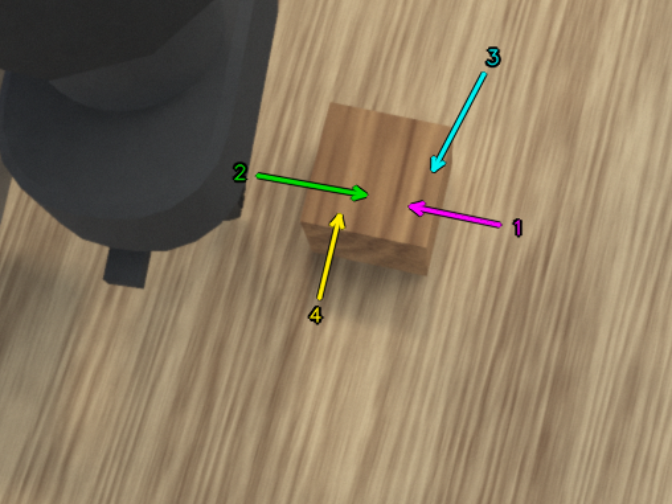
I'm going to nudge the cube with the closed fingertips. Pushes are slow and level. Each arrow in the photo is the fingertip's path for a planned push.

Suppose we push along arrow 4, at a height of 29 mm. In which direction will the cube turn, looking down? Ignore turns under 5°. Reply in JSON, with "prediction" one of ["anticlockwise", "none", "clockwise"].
{"prediction": "clockwise"}
